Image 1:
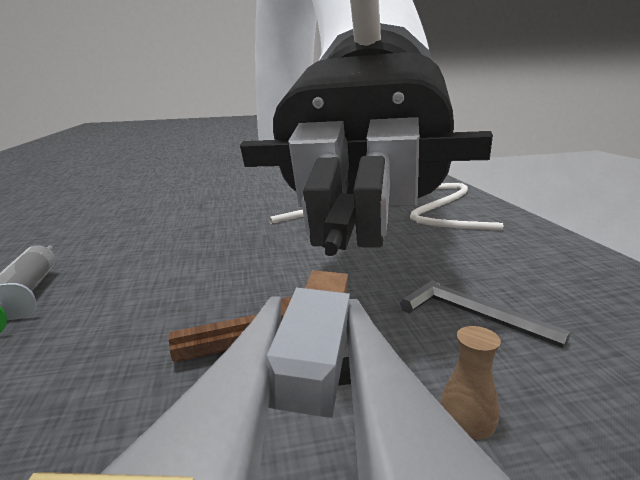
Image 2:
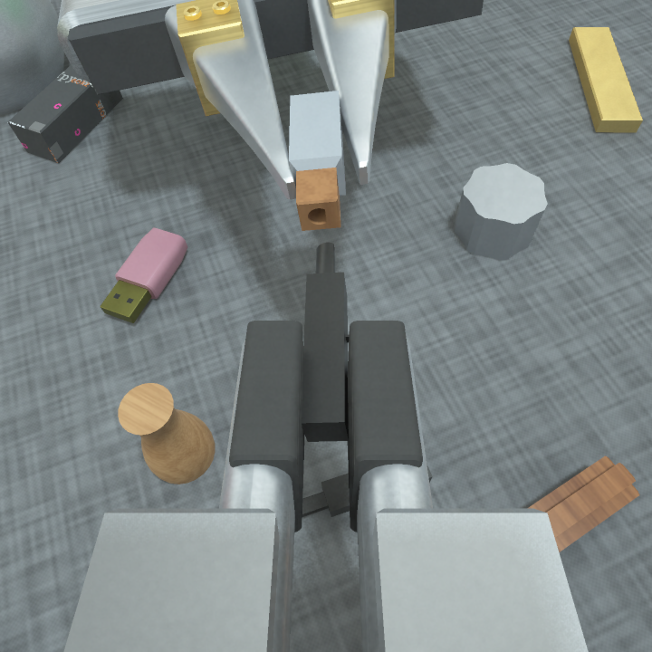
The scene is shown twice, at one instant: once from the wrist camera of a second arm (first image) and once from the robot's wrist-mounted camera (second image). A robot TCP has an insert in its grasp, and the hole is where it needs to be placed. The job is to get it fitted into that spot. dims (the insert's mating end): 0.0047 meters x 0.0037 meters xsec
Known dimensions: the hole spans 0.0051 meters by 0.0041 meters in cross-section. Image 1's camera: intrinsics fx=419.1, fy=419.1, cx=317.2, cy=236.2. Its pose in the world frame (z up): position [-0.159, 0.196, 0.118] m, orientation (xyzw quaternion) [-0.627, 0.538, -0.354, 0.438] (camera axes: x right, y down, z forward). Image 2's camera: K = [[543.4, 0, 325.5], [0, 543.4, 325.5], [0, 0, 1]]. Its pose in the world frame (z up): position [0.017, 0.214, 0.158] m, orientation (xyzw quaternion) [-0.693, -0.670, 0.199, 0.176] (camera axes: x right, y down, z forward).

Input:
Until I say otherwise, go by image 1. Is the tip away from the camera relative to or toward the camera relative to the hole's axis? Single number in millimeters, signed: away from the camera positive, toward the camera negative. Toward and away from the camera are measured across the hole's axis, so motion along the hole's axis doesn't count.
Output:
-3.7
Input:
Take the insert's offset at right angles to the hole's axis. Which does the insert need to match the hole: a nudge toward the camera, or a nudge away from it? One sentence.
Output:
It needs a nudge away from the camera.
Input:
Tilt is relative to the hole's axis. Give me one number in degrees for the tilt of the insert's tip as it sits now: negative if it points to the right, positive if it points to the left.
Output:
+2°
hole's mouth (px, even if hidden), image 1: (329, 286)
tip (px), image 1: (329, 248)
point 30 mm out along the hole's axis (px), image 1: (343, 240)
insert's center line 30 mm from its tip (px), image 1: (345, 212)
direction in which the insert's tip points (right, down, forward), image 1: [-0.21, 0.39, -0.90]
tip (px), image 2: (328, 249)
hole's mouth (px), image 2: (319, 216)
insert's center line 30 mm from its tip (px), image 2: (326, 384)
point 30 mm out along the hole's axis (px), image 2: (321, 331)
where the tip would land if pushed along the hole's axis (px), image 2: (326, 201)
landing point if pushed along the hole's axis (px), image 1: (321, 271)
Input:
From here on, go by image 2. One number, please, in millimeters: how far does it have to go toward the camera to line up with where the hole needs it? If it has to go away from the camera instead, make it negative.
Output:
-4.5 mm
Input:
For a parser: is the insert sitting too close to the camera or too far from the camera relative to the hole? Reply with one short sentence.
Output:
It is too close to the camera.
